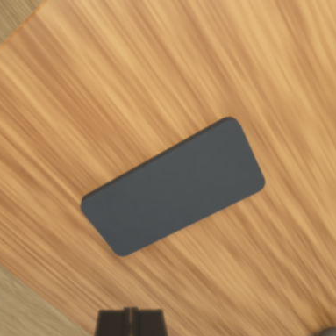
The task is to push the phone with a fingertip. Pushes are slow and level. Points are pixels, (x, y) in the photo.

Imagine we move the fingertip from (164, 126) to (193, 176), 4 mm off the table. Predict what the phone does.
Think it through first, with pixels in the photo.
In the photo, it goes mostly down.
The center of mass is at (170, 193).
The push's line passes right of the center of mass.
Pushing down, right of the center of mass, turns it clockwise.
Answer: It slides, and turns clockwise by about 25° (seen from above).
